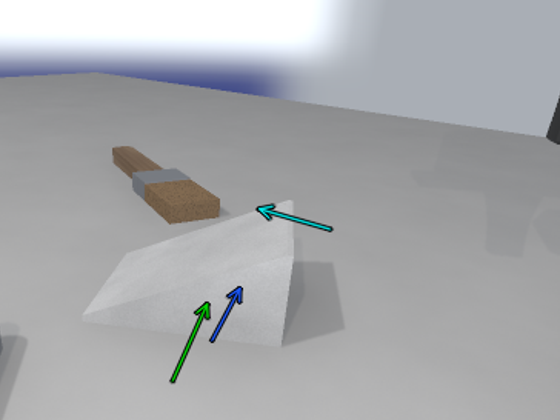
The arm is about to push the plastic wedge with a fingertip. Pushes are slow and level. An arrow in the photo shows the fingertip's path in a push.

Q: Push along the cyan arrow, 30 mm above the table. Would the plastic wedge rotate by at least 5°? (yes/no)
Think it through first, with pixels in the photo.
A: The push goes from (330, 229) to (259, 209).
In the photo, it goes mostly left.
The center of mass is at (218, 273). Projected to the push's height, it's at (221, 236).
The push's line passes above the center of mass.
Pushing left, above the center of mass, turns it counterclockwise.
Answer: yes
